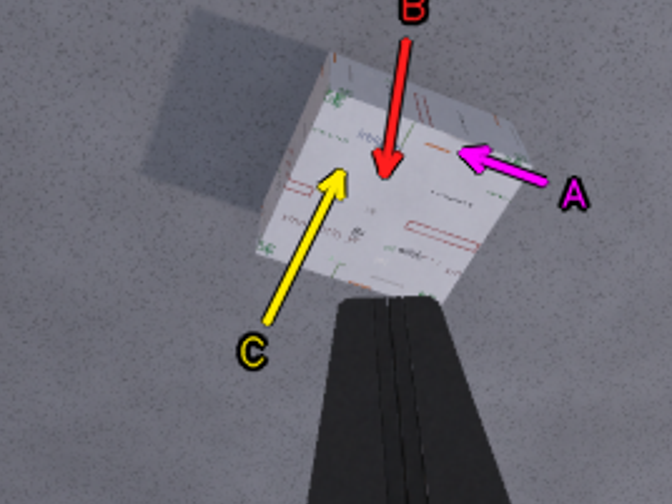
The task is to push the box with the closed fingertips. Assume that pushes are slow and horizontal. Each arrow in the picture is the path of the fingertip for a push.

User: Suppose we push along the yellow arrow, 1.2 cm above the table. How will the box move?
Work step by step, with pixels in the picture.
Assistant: The push goes from [267, 321] to [340, 173].
In the picture, it goes mostly up.
The center of mass is at [386, 186]. Projected to the push's height, it's at [385, 180].
The push's line passes left of the center of mass.
Pushing up, left of the center of mass, turns it clockwise.
Answer: It slides, and turns clockwise by about 15° (seen from above).
